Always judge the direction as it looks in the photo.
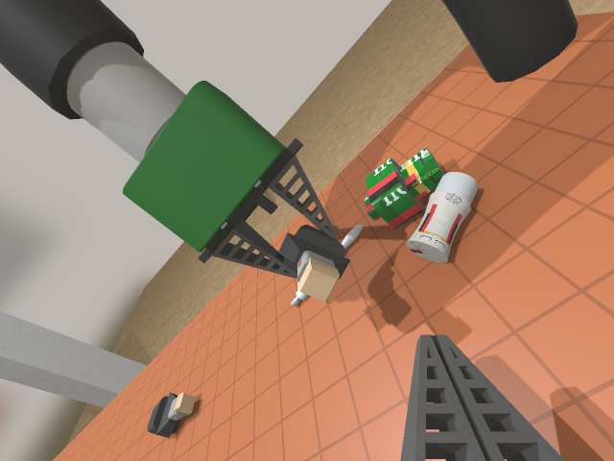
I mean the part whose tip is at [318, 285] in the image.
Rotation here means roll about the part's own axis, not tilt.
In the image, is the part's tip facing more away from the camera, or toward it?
toward

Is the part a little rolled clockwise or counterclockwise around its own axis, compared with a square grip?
counterclockwise
